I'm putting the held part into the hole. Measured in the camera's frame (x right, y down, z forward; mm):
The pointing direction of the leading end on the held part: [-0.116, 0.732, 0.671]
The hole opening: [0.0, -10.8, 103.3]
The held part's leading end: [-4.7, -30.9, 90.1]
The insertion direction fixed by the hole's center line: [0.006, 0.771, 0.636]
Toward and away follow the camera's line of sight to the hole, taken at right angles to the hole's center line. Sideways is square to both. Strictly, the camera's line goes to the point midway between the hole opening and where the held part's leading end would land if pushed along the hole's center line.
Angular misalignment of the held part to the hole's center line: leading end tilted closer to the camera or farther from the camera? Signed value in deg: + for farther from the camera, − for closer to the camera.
3
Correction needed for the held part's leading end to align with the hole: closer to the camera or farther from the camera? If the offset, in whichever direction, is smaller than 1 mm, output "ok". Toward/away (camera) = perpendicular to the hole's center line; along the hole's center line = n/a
closer
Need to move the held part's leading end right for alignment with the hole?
yes
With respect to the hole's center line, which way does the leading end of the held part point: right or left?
left
